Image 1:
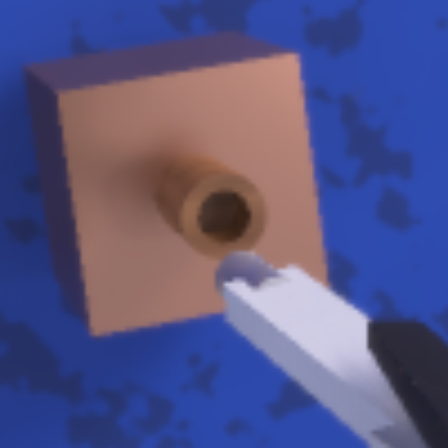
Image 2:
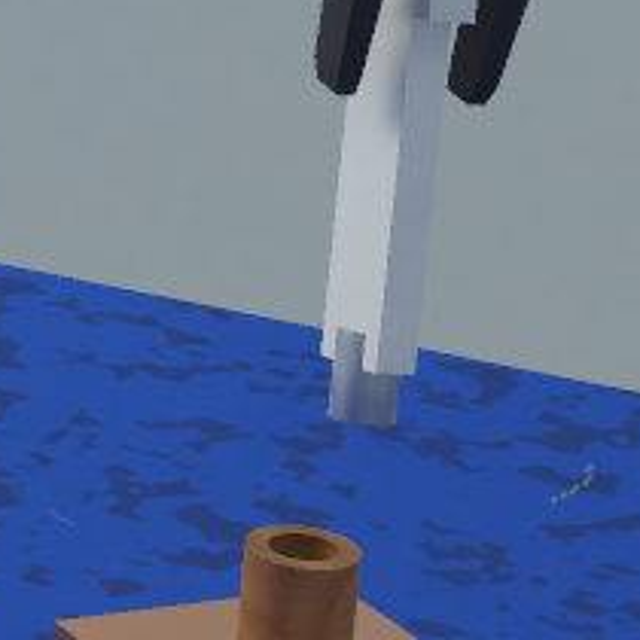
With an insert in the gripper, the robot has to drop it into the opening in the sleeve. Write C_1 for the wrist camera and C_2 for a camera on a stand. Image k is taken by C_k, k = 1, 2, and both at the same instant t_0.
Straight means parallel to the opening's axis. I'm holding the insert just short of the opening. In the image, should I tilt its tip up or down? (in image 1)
Down
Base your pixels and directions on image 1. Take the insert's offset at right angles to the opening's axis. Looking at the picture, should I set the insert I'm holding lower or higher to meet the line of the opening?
higher
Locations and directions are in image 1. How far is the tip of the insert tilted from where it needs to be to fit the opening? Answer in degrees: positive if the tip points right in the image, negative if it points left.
-9°
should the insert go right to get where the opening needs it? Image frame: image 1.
yes
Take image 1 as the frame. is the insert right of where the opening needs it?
no
